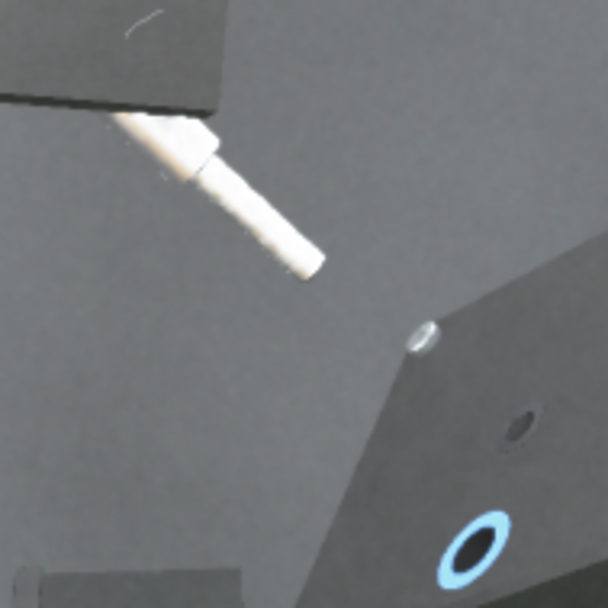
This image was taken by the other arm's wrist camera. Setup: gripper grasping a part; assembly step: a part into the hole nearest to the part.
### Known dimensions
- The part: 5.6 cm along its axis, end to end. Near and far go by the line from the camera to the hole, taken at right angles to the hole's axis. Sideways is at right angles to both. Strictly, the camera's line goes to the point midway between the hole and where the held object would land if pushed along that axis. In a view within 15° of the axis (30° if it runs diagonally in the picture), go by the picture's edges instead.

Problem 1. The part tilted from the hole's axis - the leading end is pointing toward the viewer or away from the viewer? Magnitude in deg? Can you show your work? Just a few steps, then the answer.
Leading end at x=314, y=272
20 mm back along its center line: x=183, y=150
If it were straight, that would be at x=183, y=153
The difference has a component of 2.3 px away from the viewer
At about 1.92 px/mm, that's 2.3 / 1.92 = 1.2 mm
Its rear end leans asin(1.2 / 20) = 3° that way, so its leading end points toward the viewer
Answer: Toward, 3°
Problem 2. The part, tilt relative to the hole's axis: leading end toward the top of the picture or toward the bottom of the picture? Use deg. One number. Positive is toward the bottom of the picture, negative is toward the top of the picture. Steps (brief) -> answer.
Leading end at x=314, y=272
20 mm back along its center line: x=183, y=150
If it were straight, that would be at x=183, y=153
The difference has a component of 1.2 px toward the top of the picture
At about 9.22 px/mm, that's 1.2 / 9.22 = 0.1 mm
Its rear end leans asin(0.1 / 20) = 0° that way
Answer: 0
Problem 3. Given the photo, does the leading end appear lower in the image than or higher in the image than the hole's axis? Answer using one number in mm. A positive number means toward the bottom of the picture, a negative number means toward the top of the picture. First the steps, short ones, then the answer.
Leading end at x=314, y=272, hole at x=519, y=427
Gap along the axis ≈ 32.4 mm
Pushed straight in, it lands at x=508, y=449
Its miss has a component of 23.5 px toward the bottom of the picture
Scale that way ≈ 8.41 px/mm
Offset = 23.5 / 8.41 = 2.8 mm
Answer: +2.8
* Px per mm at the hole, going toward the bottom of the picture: 8.4
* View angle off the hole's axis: 66°
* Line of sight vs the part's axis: 76°
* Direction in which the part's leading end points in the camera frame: [0.71, 0.63, 0.33]
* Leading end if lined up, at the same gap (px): x=328, y=251
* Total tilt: 3°
